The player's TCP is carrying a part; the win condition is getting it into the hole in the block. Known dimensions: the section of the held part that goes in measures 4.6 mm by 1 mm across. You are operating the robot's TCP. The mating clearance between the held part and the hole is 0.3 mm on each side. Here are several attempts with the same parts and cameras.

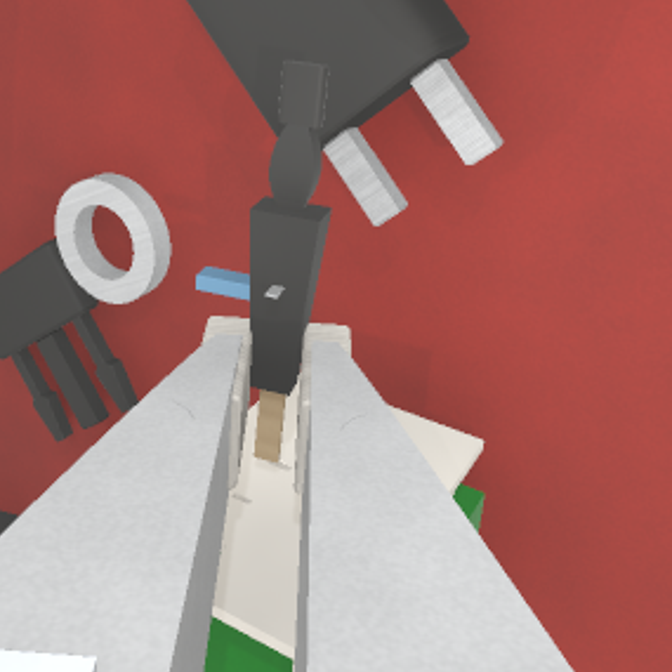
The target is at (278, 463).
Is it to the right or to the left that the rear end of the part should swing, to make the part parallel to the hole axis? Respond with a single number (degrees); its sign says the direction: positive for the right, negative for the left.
-2
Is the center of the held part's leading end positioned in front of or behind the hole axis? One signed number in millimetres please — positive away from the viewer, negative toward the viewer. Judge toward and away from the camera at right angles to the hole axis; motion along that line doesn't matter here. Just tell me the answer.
-4
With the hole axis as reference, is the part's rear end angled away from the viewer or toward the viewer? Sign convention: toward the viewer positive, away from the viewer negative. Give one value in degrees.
-3
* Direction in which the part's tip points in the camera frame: [-0.10, 0.96, 0.27]

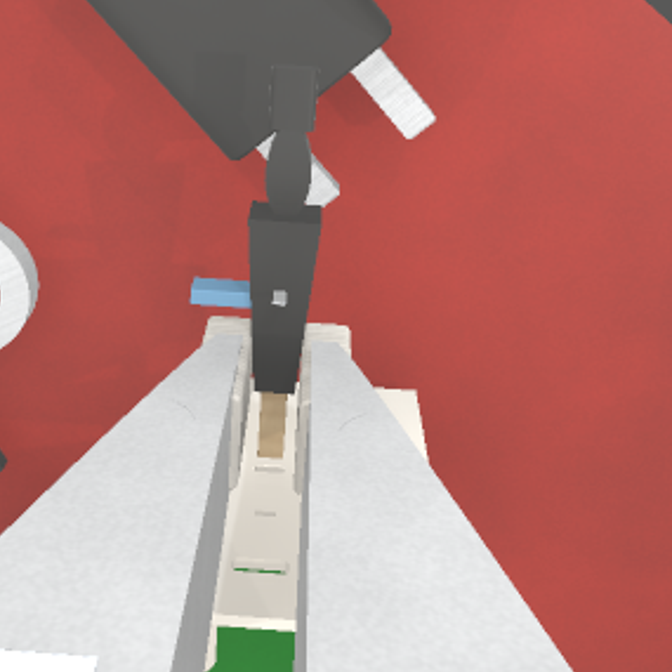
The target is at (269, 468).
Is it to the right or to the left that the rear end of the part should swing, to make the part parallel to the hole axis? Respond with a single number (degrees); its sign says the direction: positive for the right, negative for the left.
0
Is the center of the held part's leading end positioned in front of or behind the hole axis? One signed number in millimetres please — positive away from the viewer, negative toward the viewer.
0
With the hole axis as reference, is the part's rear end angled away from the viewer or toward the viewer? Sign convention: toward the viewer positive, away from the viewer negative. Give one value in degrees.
0
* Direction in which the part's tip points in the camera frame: [-0.06, 0.94, 0.33]

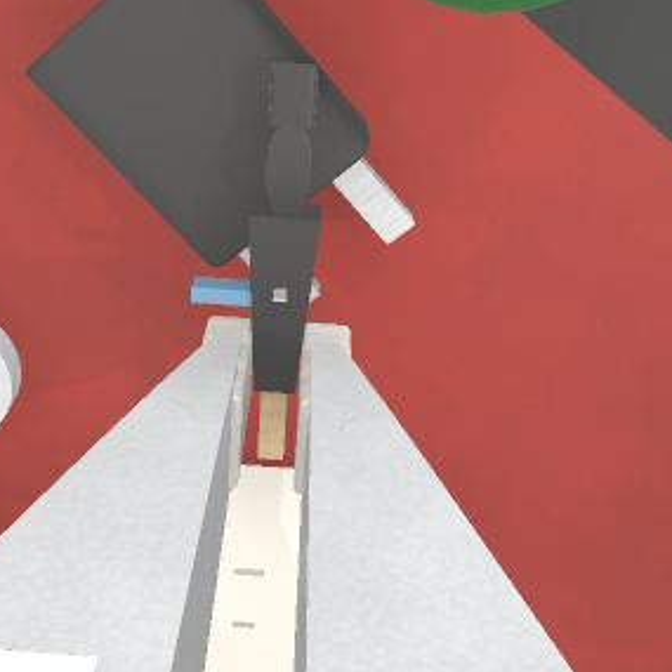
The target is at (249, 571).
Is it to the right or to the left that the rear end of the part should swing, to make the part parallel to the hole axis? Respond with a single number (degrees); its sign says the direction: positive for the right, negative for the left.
0
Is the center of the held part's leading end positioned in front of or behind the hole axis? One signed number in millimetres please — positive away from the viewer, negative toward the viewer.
5
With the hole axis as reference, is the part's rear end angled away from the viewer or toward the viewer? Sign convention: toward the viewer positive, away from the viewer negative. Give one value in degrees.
-3
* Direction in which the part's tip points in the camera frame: [-0.06, 0.95, 0.30]

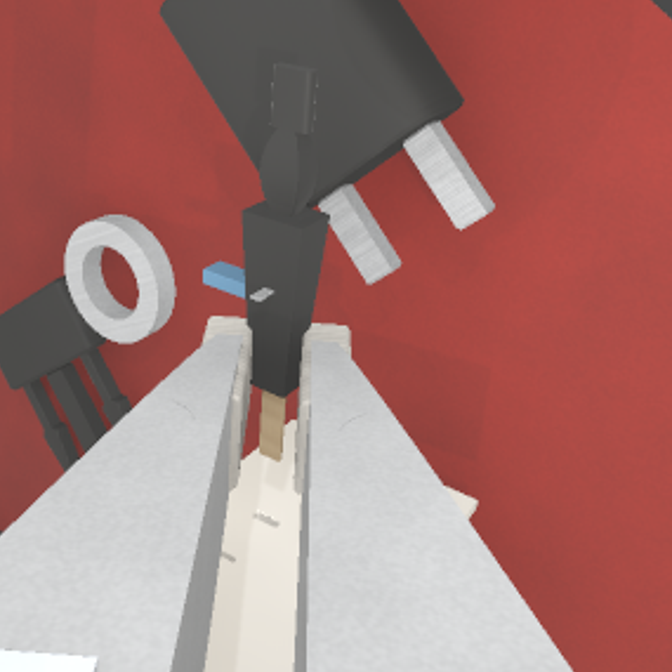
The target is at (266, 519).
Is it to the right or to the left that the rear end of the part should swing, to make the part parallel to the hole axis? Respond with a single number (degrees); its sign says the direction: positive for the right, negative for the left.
0
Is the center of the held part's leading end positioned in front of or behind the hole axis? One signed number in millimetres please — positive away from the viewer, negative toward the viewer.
0
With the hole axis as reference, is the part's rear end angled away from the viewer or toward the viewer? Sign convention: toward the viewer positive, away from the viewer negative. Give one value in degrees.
0
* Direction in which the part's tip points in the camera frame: [-0.06, 0.94, 0.33]

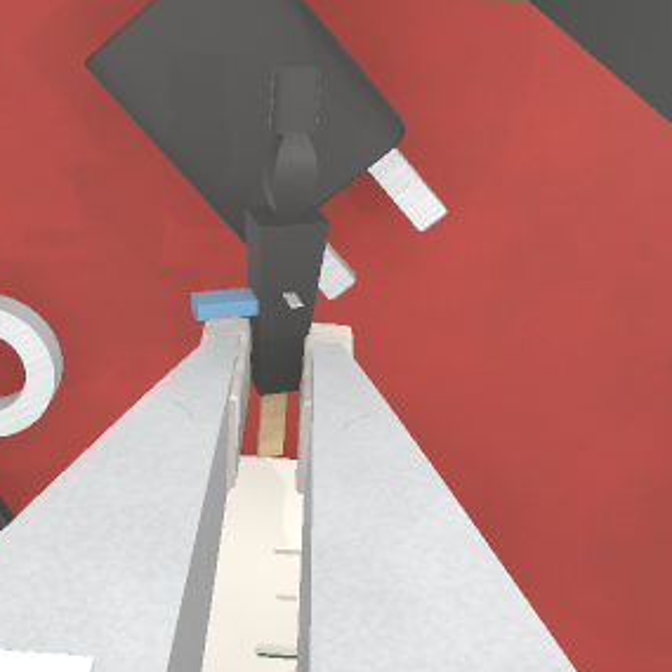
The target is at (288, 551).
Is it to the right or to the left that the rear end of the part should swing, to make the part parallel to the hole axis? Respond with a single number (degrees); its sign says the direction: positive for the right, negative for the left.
0
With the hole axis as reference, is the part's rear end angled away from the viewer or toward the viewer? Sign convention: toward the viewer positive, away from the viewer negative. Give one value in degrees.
4
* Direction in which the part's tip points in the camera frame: [-0.07, 0.93, 0.35]

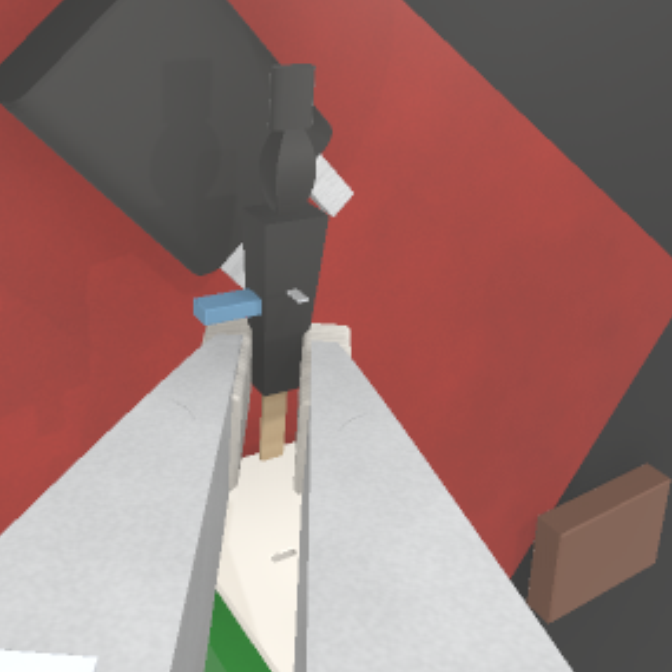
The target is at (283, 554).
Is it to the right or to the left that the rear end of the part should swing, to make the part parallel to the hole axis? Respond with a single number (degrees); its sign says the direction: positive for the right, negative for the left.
0
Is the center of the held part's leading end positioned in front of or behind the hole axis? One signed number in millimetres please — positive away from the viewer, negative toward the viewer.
-1
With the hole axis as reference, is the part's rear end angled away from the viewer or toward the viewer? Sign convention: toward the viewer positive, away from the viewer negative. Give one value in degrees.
0
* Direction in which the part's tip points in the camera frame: [-0.06, 0.95, 0.32]

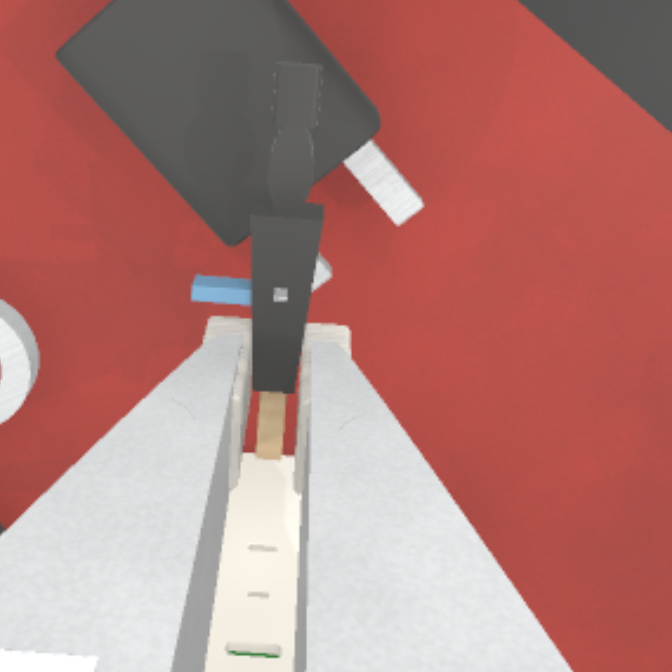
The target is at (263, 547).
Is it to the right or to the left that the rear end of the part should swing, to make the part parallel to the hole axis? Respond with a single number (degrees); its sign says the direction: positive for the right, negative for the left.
-1
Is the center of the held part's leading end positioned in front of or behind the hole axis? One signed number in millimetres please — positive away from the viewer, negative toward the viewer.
0
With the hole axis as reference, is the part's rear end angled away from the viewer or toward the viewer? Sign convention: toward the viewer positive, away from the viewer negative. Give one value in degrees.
0
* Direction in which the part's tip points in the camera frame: [-0.08, 0.95, 0.29]

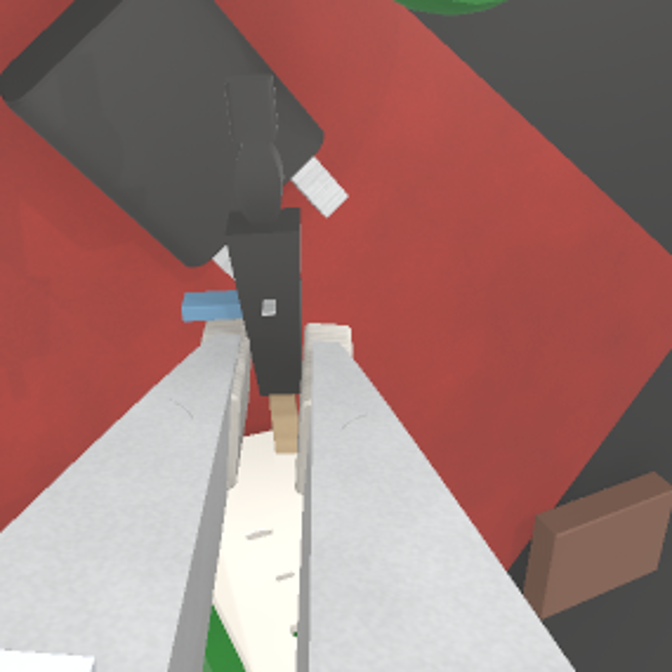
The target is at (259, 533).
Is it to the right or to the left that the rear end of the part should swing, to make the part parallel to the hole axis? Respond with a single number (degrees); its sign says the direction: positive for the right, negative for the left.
9
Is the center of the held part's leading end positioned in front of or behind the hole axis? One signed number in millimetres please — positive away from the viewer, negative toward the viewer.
-7
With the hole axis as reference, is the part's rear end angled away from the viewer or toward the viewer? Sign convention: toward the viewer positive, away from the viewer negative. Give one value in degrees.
4
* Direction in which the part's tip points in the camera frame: [0.08, 0.91, 0.42]
